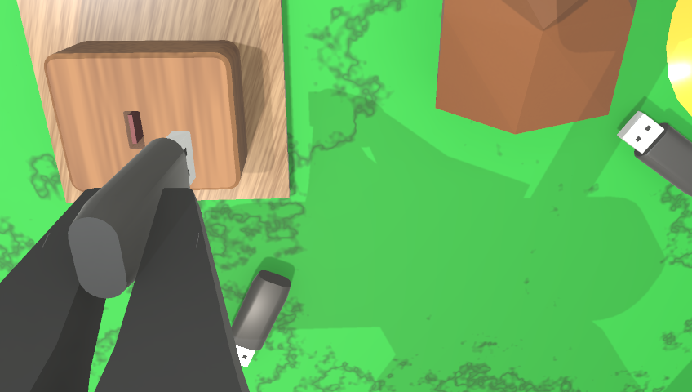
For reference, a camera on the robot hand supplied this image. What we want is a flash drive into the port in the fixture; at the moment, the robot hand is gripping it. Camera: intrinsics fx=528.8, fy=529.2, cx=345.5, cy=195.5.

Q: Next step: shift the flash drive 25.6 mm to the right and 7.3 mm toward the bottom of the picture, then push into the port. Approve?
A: Not yet. That move goes the wrong way. Swing the flash drive's tail end 3.7° to the right, pivoting on its tip. Move the flash drive 25.6 mm to the left and 7.3 mm toward the bottom of the picture. Then slide it straight in.
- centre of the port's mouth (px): (134, 130)
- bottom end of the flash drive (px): (184, 154)
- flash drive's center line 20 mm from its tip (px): (157, 187)
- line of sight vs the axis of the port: 25.1°
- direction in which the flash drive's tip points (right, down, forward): [0.00, -0.41, 0.91]
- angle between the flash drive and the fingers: 31.3°
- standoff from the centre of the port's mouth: 43.3 mm
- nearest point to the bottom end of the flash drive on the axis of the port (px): (82, 185)
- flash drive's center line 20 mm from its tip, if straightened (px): (163, 188)
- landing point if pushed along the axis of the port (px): (213, 106)
